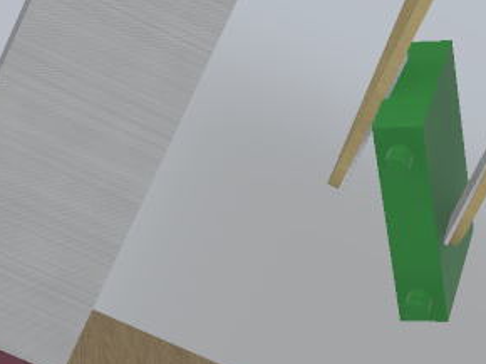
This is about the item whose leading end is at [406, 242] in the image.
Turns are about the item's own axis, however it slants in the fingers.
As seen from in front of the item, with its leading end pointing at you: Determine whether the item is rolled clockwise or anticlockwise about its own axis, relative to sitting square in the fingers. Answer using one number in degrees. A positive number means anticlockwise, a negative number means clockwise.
+32
